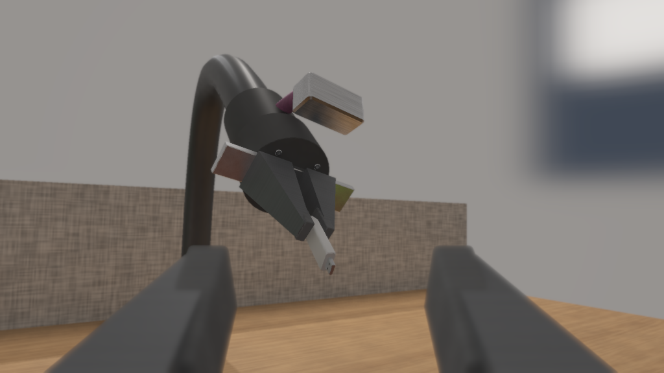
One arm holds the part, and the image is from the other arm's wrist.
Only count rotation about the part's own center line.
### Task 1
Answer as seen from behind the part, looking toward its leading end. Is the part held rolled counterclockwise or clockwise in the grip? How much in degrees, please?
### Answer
clockwise, 16°

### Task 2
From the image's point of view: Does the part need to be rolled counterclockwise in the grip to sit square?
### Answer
no

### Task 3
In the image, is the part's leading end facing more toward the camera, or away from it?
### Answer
toward

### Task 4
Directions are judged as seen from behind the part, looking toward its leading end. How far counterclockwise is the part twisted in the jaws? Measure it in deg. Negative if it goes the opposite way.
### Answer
-16

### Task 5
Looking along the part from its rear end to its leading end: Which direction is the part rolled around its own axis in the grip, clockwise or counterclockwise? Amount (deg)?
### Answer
clockwise, 16°
